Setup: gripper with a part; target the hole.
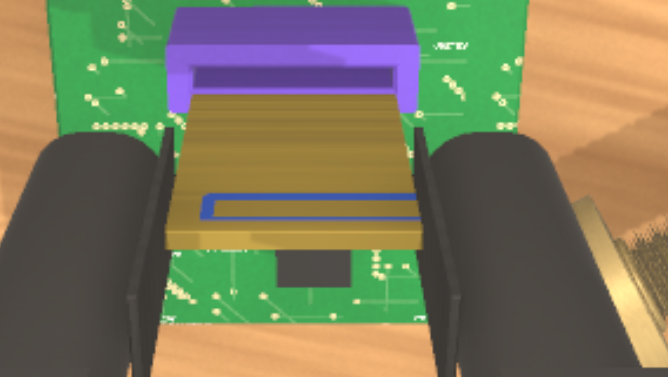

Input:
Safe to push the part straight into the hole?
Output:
Yes. It's lined up and straight, so guide it straight in.
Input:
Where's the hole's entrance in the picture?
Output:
[292, 79]
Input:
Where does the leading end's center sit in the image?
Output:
[294, 101]
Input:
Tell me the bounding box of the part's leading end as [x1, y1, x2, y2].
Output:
[192, 93, 396, 109]
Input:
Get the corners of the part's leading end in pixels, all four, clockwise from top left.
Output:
[192, 93], [396, 93], [395, 109], [192, 109]
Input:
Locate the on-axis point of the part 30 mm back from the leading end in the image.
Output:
[294, 230]
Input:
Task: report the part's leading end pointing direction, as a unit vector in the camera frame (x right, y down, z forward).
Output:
[0.00, -0.43, 0.90]
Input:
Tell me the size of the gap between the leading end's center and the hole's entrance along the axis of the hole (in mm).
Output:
6.9 mm
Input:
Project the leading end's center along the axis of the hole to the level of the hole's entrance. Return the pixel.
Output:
[293, 78]
